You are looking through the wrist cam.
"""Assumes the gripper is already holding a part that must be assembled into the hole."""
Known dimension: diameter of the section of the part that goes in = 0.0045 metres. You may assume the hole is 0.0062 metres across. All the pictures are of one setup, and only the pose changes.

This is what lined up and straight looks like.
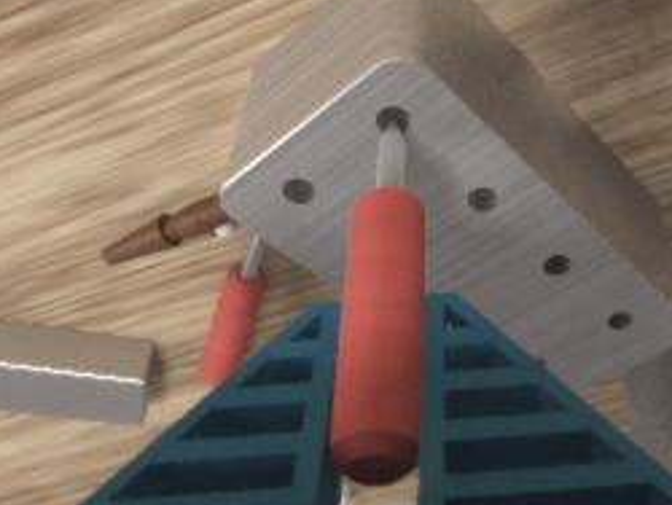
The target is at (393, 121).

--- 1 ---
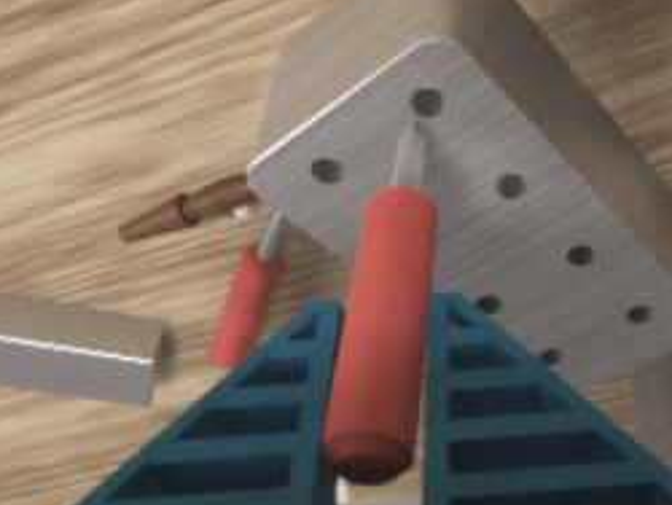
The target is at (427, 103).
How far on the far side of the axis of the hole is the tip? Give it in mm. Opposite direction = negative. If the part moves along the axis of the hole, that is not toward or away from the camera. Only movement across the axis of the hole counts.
2.7
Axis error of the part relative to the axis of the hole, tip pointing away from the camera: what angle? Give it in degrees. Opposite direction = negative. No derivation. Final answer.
0

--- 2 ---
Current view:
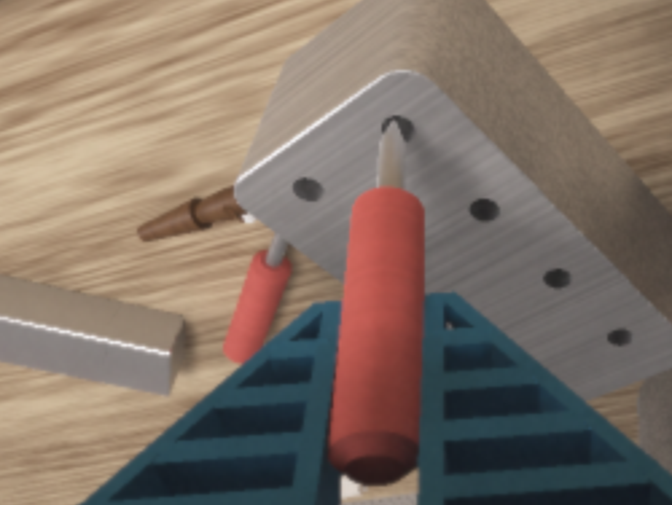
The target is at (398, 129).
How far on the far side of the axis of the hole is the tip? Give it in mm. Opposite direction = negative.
-4.0
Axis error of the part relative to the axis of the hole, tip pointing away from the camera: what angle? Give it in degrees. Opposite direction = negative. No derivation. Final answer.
2

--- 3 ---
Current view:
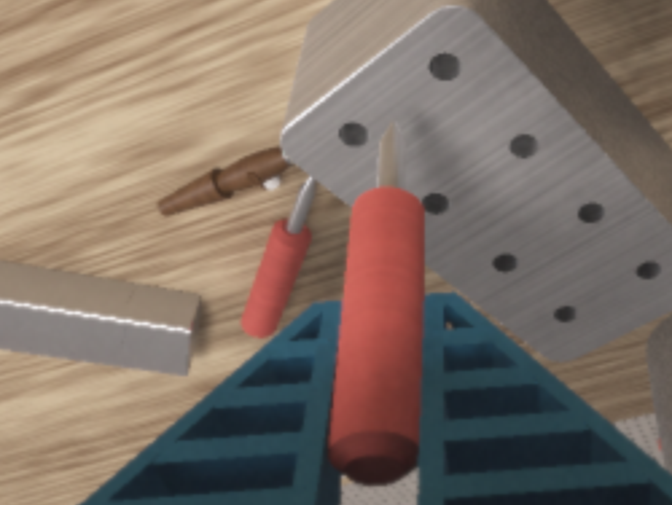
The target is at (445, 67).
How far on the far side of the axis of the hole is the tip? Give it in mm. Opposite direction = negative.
1.1

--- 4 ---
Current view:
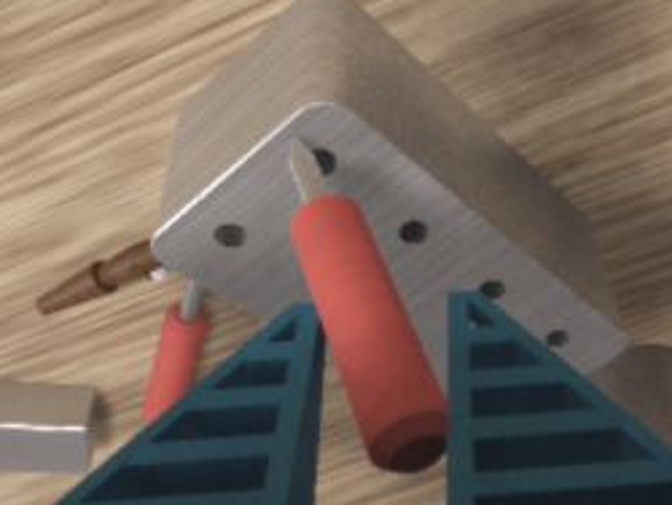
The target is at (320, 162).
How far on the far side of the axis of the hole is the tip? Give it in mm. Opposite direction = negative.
-5.1
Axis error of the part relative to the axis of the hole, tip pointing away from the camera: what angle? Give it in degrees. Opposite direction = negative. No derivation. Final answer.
4

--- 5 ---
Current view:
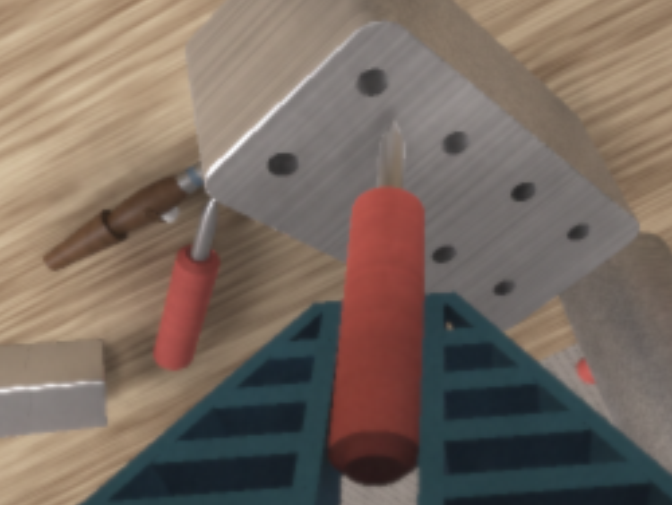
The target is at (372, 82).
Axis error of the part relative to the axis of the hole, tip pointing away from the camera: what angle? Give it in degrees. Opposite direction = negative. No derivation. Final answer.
8
